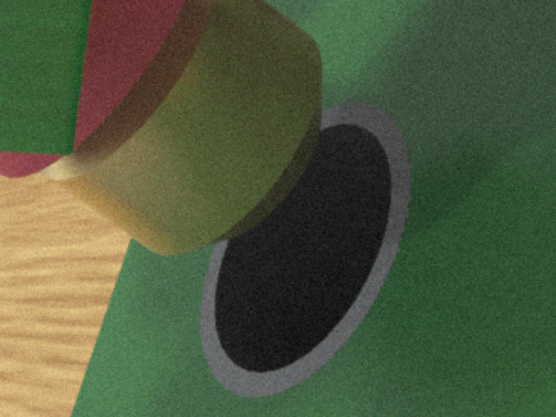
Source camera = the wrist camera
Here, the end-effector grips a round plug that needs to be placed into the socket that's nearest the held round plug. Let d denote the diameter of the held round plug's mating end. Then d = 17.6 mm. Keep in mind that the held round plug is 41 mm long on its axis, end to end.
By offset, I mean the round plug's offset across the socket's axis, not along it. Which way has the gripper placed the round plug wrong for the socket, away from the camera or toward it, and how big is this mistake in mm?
Toward the camera, 1 mm.
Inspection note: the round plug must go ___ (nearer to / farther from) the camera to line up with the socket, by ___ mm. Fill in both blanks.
Farther from, 1 mm
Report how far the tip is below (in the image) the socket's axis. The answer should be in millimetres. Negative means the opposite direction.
-3
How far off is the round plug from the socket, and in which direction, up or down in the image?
3 mm up
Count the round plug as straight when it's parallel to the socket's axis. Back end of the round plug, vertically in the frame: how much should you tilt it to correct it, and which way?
6°, down
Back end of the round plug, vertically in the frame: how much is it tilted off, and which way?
6°, up
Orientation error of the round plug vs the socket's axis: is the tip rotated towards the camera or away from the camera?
Away
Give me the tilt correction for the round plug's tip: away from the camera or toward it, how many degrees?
Toward the camera, 2°
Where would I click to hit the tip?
[252, 159]
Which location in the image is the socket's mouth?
[297, 244]
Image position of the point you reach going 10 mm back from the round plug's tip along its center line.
[137, 74]
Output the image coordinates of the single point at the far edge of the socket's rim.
[243, 210]
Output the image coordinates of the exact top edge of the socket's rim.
[361, 127]
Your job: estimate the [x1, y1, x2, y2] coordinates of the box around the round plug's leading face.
[189, 81, 321, 240]
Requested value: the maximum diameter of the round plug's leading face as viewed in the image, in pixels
186 px
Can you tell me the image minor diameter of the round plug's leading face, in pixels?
91 px
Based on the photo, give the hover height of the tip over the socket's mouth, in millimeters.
6 mm
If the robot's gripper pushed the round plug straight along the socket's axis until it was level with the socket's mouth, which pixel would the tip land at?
[331, 204]
